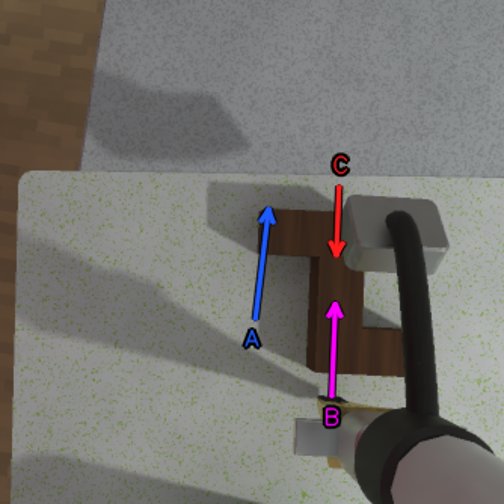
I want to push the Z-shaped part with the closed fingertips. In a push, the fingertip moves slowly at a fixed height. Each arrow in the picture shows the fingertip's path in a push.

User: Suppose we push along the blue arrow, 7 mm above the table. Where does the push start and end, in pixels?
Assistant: From [255, 318] to [268, 209]

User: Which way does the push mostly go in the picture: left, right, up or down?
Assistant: up

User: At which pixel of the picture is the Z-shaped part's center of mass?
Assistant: [335, 291]

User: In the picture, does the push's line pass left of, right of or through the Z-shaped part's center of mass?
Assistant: Left of it

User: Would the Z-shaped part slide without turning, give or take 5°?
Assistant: No
